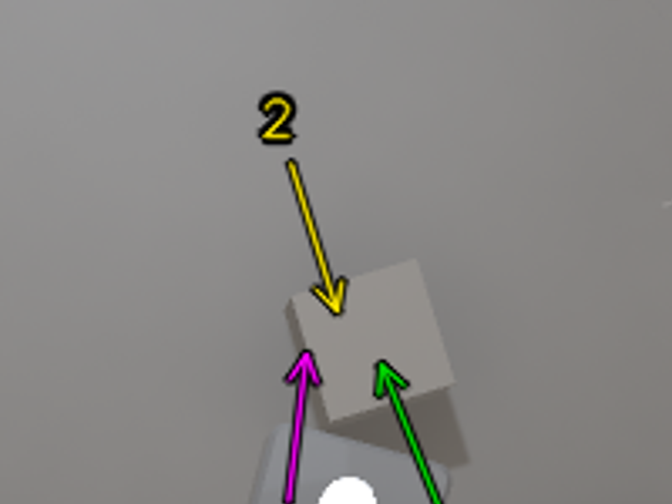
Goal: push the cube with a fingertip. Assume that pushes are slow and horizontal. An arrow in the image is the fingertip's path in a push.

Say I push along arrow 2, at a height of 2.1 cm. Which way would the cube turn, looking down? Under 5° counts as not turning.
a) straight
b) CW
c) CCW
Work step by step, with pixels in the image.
The push goes from (291, 163) to (337, 310).
In the image, it goes mostly down.
The center of mass is at (367, 346).
The push's line passes left of the center of mass.
Pushing down, left of the center of mass, turns it counterclockwise.
Answer: c
